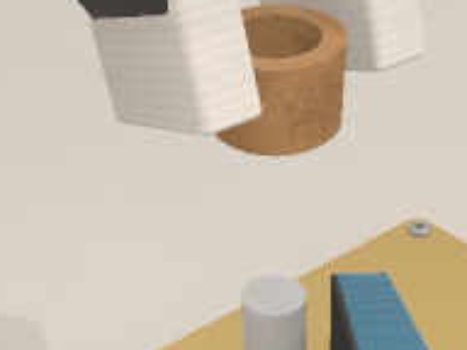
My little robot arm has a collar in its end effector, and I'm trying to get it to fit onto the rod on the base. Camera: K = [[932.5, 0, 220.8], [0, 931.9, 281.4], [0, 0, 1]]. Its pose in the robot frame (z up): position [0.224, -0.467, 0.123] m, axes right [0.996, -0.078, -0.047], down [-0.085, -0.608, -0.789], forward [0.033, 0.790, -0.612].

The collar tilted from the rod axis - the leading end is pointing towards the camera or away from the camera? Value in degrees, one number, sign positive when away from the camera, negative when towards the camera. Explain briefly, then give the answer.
If it were straight, the collar would be seen about 62° from end-on
It's seen about 58° from end-on
Its upper end leans 62 - 58 = 4° towards the camera, so its leading end points away from the camera
So: 4
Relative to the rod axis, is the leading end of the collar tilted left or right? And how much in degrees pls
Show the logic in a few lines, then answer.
Leading end at (275, 120)
10 mm back along its center line: (275, 57)
If it were straight, that would be at (274, 55)
The difference has a component of 1.2 px right
At about 7.24 px/mm, that's 1.2 / 7.24 = 0.2 mm
Its upper end leans asin(0.2 / 10) = 1° that way, so its leading end points left
So: 1° left
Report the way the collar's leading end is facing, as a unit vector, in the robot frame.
[-0.01, 0.06, -1.00]
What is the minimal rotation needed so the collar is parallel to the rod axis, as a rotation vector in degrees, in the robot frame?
[-4, -1, 0]
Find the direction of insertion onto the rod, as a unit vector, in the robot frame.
[0.00, 0.00, -1.00]
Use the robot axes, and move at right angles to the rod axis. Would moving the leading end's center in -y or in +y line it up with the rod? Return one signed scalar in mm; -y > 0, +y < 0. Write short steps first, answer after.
Move right ≈ -0.6 mm, along [0.99, -0.12, 0.00]
Move away from the camera ≈ -1.8 mm, along [0.12, 0.99, 0.00]
y: -0.6 × -0.12 + -1.8 × 0.99 = -1.7 mm
So: 1.7
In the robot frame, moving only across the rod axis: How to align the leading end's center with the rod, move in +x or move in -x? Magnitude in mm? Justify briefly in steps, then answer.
Move right ≈ -0.6 mm, along [0.99, -0.12, 0.00]
Move away from the camera ≈ -1.8 mm, along [0.12, 0.99, 0.00]
x: -0.6 × 0.99 + -1.8 × 0.12 = -0.8 mm
So: 0.8 mm -x
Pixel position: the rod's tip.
(274, 295)
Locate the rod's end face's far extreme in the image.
(273, 275)
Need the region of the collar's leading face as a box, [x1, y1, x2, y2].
[209, 87, 341, 157]
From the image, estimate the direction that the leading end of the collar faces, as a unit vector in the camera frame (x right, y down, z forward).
[0.03, 0.75, 0.66]
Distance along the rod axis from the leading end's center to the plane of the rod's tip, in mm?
31.1 mm
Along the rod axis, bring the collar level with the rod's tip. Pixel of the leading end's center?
(277, 288)
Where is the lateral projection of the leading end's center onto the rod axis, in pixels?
(271, 126)
